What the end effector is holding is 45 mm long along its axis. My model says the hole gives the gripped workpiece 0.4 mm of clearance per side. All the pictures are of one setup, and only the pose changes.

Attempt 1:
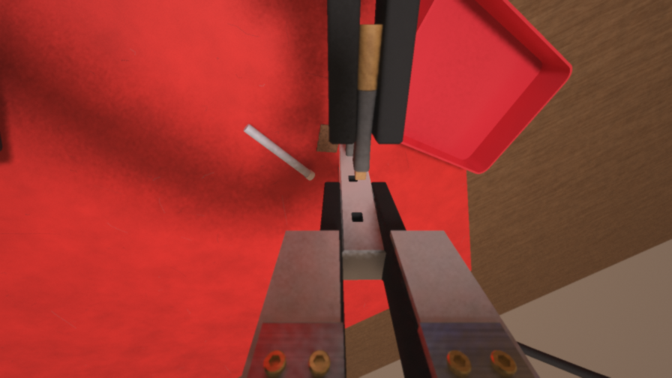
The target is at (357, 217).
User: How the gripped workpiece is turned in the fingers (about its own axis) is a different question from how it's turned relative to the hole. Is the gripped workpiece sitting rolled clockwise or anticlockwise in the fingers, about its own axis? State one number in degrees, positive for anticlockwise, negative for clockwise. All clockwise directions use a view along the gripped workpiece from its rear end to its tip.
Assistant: 0
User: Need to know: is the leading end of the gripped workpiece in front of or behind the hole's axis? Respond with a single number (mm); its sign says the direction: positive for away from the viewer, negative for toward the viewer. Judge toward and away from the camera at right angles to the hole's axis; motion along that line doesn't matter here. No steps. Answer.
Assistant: 0

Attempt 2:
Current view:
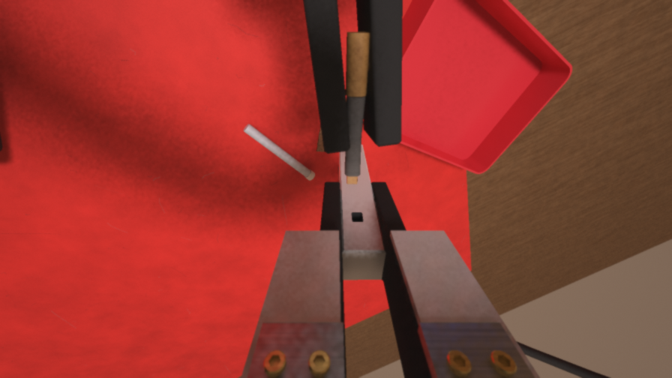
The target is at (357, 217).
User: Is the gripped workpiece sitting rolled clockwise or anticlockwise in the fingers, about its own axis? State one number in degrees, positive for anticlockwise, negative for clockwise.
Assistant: -8
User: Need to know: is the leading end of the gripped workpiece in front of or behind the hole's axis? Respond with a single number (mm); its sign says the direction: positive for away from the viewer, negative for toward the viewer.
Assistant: 0

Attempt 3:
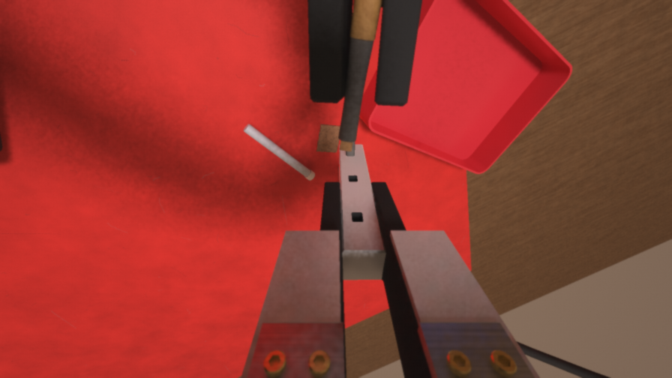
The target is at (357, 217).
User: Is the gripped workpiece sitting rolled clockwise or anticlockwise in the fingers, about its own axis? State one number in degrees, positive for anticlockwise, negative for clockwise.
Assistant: +3
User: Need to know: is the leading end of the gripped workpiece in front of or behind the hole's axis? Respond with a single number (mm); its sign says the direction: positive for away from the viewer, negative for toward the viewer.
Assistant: -4

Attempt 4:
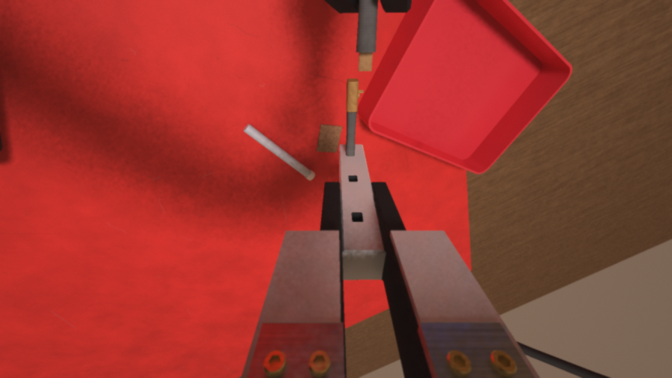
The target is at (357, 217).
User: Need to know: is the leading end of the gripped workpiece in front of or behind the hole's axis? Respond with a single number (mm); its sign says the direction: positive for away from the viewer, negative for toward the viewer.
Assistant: +4

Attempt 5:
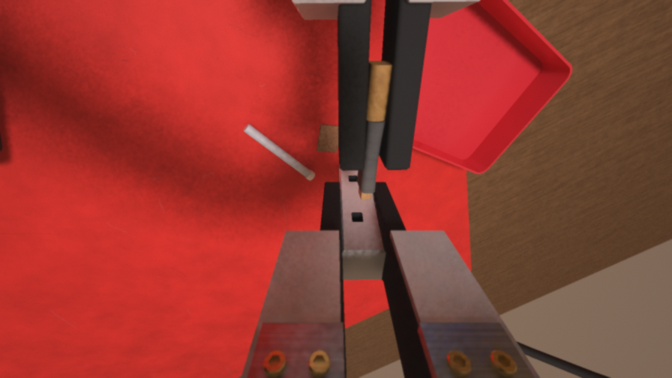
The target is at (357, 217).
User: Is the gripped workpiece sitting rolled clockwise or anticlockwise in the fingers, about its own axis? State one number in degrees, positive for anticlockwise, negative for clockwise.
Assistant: +6
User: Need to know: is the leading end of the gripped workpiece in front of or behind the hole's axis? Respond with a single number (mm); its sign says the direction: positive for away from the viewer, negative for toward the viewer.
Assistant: 0

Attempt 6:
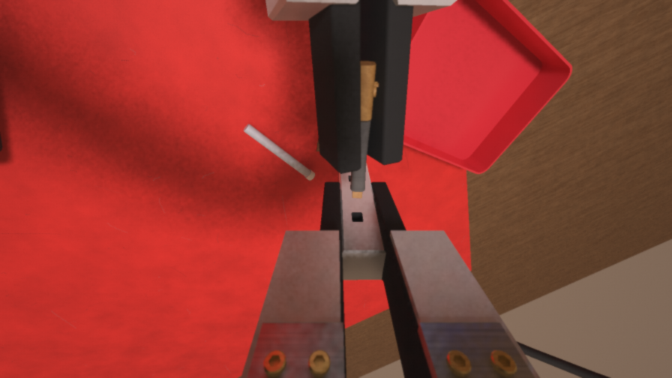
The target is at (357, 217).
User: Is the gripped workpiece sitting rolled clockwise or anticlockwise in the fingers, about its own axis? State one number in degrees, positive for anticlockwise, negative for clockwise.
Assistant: -25
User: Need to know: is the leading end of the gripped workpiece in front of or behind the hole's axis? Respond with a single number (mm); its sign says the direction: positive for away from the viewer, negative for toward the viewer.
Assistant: +1

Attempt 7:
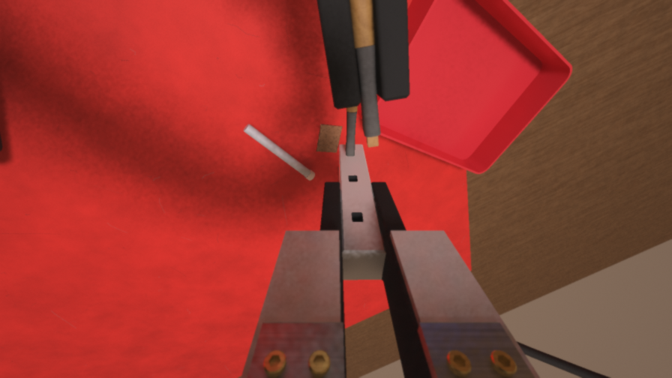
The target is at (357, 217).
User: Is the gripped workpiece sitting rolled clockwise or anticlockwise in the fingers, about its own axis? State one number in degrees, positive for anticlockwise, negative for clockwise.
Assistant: 0
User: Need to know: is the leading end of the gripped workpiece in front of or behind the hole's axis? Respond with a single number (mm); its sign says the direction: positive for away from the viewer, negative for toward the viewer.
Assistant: +5

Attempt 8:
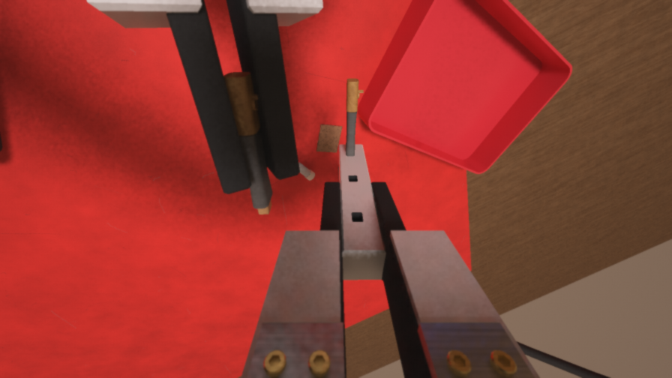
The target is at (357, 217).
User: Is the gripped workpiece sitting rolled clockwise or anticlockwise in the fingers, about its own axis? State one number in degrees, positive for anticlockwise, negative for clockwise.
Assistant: -28
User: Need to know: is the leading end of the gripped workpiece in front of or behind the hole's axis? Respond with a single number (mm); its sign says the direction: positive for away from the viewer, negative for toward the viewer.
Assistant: -2
